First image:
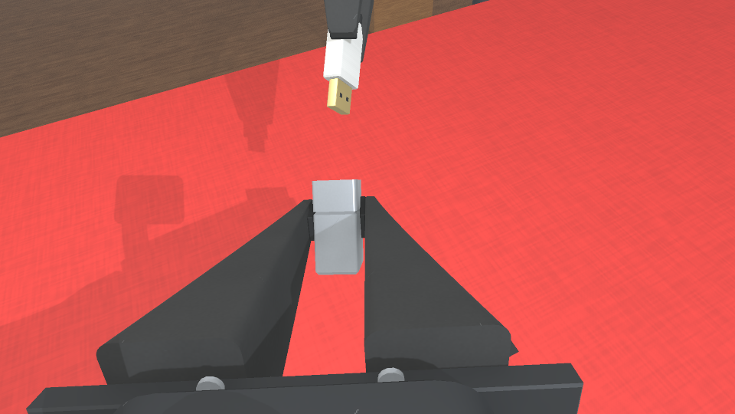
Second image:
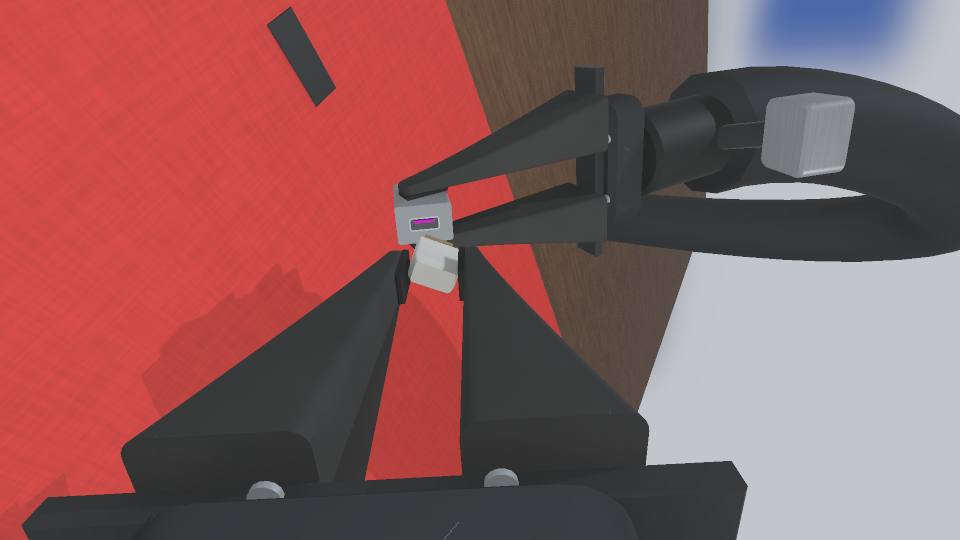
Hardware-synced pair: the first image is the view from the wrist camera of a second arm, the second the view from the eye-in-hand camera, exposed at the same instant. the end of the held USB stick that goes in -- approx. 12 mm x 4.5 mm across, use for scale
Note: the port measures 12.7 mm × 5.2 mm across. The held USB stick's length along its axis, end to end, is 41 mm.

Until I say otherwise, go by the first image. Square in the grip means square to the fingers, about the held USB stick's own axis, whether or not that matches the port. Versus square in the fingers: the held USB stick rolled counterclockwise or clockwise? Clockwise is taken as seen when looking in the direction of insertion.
Clockwise
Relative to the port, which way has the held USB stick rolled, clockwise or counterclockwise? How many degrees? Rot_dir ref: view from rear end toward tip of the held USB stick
Clockwise, 23°
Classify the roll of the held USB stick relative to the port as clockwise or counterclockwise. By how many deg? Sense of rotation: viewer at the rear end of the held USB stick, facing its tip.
Clockwise, 23°
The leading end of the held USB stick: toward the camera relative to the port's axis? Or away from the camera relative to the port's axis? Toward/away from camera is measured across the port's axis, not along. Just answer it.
Toward
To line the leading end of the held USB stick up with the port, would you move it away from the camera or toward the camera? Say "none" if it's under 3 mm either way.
Away
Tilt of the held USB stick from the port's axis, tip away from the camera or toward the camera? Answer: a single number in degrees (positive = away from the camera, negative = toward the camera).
-6
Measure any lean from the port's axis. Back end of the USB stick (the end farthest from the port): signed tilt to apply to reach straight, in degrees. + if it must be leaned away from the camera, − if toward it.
-6°
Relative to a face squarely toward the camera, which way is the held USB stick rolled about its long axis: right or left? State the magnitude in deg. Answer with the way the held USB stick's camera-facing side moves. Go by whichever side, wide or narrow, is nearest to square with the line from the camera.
Left, 33°
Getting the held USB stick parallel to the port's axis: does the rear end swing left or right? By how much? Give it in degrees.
Left, 7°
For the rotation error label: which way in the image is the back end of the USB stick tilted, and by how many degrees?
Right, 7°
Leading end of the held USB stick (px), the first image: [338, 110]
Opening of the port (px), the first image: [337, 180]
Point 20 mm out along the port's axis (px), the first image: [336, 134]
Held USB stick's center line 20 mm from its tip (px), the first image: [342, 65]
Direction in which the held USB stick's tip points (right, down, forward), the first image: [-0.09, 0.99, -0.05]
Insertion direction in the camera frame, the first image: [0.03, 1.00, 0.06]
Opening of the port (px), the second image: [424, 223]
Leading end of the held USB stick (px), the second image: [437, 243]
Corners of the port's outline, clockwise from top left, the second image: [410, 219], [437, 217], [438, 227], [411, 230]
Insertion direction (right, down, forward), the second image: [-0.16, -0.42, 0.89]
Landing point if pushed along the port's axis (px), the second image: [431, 219]
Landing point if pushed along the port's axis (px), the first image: [340, 180]
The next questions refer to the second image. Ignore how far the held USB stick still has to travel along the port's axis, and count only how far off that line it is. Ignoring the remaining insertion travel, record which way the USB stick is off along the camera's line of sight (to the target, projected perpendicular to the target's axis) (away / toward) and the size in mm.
Toward, 1.4 mm
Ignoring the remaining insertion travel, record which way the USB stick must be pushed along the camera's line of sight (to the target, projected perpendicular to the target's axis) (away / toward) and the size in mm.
Away, 1.4 mm
